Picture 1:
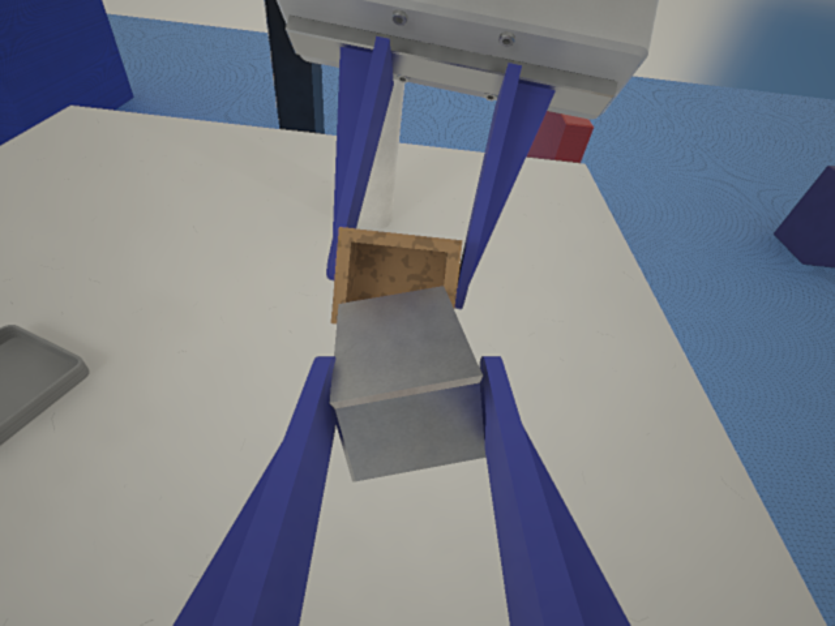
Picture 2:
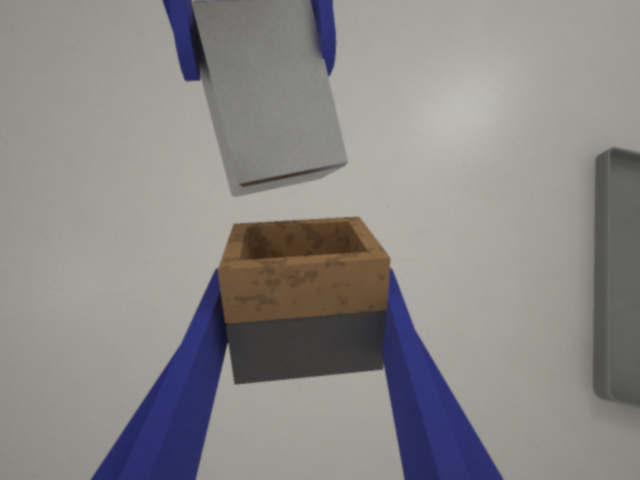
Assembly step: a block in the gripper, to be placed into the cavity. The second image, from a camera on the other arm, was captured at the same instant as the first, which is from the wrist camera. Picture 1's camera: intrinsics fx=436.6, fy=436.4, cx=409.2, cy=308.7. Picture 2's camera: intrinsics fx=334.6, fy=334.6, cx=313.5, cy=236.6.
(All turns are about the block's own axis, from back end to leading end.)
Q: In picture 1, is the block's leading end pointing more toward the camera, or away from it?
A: away
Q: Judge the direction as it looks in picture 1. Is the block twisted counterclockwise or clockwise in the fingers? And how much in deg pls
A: counterclockwise, 7°
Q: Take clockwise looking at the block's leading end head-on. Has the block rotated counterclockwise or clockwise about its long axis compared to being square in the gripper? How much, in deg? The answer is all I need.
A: clockwise, 7°
